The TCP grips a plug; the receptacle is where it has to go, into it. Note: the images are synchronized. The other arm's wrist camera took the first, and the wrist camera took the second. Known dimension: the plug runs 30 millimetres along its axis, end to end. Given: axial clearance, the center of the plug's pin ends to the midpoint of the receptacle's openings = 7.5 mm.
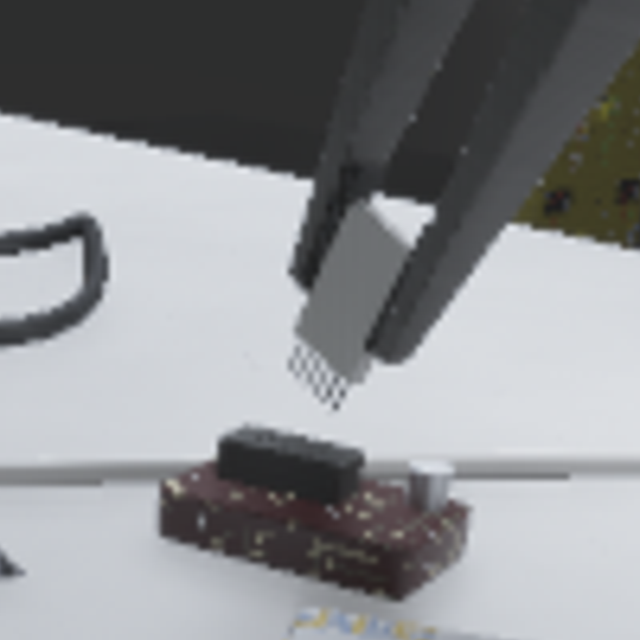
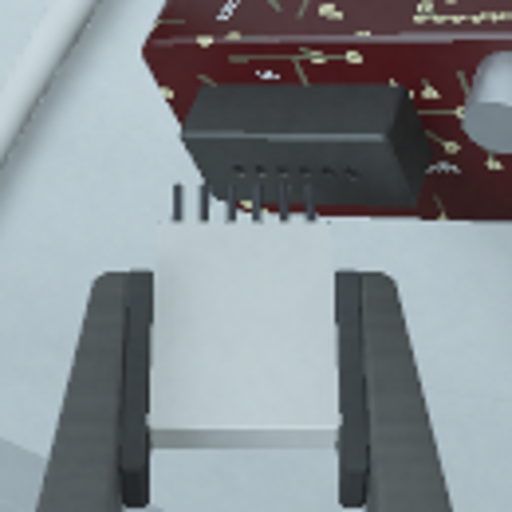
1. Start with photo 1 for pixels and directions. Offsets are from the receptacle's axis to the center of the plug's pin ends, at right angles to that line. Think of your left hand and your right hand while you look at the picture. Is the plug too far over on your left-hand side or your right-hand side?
It's too far over on the right-hand side.
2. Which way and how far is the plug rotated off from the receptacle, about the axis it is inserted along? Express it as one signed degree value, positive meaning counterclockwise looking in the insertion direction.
-20°
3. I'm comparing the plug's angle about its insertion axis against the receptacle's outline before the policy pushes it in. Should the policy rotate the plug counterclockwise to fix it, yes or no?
Yes.
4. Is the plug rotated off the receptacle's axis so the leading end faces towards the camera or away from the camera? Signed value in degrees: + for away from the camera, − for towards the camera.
9
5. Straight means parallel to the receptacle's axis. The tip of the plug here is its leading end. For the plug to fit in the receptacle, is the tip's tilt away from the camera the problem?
Yes
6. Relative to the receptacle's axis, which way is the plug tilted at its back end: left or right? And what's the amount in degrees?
right, 19 deg
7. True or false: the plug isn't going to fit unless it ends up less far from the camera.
True
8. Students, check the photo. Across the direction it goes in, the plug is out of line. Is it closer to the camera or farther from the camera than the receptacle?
Farther
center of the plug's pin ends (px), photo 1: (310, 390)
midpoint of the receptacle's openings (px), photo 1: (291, 443)
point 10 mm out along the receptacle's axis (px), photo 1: (297, 384)
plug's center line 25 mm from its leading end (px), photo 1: (376, 254)
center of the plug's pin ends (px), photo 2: (244, 186)
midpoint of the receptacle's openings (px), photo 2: (295, 172)
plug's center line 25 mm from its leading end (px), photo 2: (244, 393)
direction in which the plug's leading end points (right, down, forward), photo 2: [0.00, -0.75, 0.67]
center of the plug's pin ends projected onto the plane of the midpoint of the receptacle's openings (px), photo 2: (268, 129)
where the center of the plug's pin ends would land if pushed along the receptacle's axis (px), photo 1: (305, 433)
